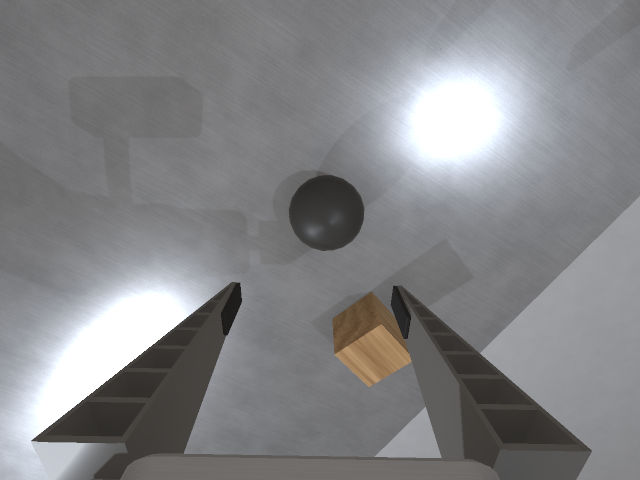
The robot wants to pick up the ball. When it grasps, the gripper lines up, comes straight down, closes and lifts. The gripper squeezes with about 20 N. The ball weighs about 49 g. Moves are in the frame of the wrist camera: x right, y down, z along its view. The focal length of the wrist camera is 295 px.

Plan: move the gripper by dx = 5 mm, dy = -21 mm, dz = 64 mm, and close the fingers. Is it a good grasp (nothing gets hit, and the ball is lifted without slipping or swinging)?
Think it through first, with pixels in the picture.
Open fingertips: (270, 248) and (377, 250)
Their height above the table: 29 mm
Way in: clear.
The fingers overlap it by 14 mm from their tips.
They only catch its edge, so the first finger pushes it aside.
Answer: No.
